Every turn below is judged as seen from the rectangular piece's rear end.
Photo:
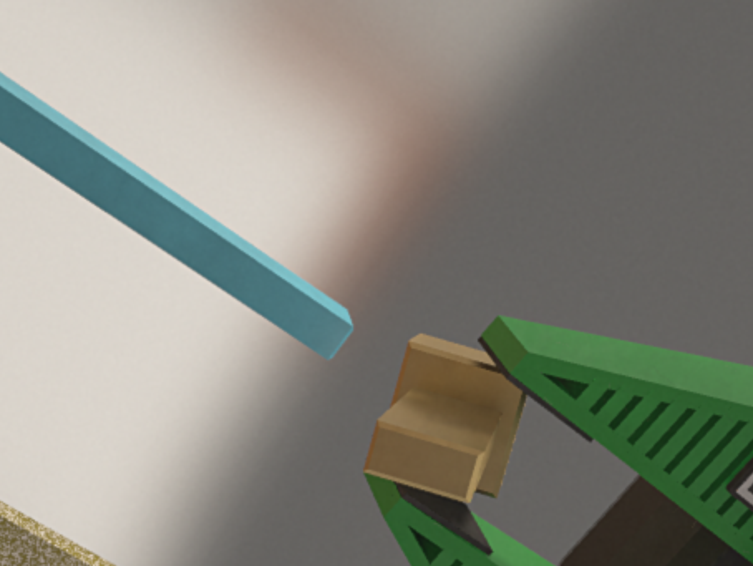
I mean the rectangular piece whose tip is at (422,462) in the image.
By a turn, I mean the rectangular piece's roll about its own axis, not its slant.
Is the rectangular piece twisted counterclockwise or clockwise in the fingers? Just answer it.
Clockwise
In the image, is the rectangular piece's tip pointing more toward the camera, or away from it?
Toward
